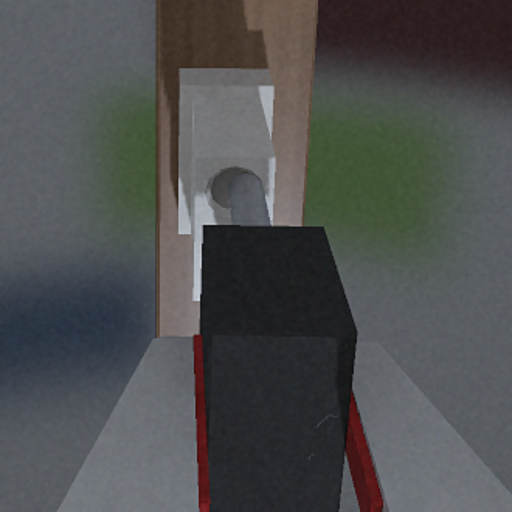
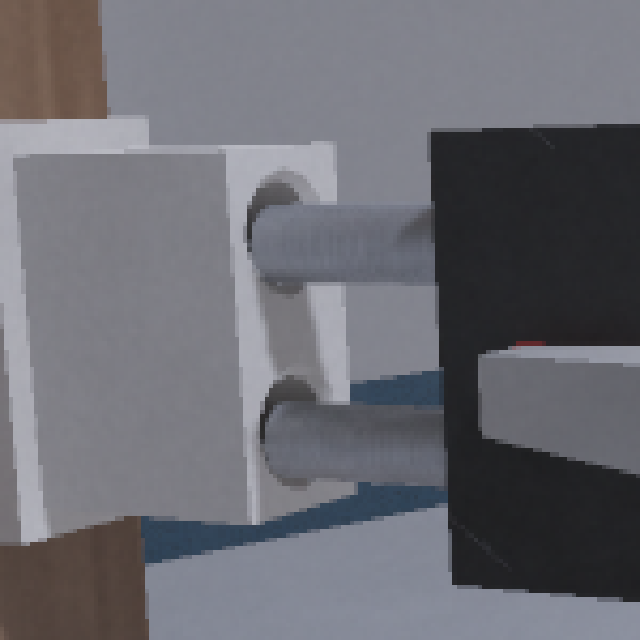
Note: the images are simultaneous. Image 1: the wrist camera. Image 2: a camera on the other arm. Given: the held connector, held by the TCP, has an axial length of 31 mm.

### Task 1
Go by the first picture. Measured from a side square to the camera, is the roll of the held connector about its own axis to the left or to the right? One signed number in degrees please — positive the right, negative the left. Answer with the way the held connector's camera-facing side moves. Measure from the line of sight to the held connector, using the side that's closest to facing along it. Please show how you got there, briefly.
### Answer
Across its tip, its midline runs from (227,228) to (260,229)
Square to the camera, that would run from (227,231) to (260,226)
So it's rolled about 10° to the right
=> 10

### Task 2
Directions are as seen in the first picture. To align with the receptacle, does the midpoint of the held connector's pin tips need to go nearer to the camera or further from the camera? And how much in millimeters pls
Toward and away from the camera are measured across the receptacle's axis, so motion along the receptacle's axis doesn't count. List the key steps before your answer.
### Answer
The first picture: tip at (243,228), receptacle at (233,231)
The second picture: tip at (282,342), receptacle at (293,330)
Let g be the gap along the axis, d the offset away from the first picture's camera, and s the offset to the right in the first picture
s ≈ 1.5 mm
In the first picture it looks -0.2 mm out along the axis: 0.6 g + 0.8 d - 0.01 s = -0.2
In the second picture it looks -0.7 mm out along the axis: 0.78 g - 0.17 d - 0.6 s = -0.7
Solving: g = 0.2 mm, d = -0.4 mm
=> 0.4 mm further
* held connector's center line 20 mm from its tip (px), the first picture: (261,349)
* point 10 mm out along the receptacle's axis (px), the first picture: (239,284)
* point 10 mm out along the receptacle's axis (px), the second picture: (427,334)
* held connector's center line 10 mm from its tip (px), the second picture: (416,346)
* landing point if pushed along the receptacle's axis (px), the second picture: (279,342)
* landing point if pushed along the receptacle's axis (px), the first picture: (243,228)
